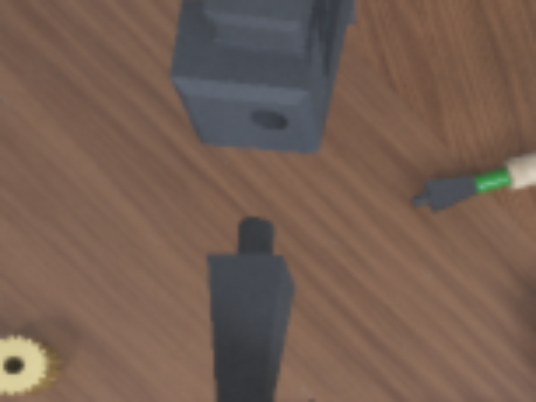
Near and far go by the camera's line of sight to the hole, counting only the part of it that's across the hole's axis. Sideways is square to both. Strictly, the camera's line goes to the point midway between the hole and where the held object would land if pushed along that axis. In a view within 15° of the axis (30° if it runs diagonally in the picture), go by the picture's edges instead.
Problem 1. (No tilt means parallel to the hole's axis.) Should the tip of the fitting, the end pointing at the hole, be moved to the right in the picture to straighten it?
Yes
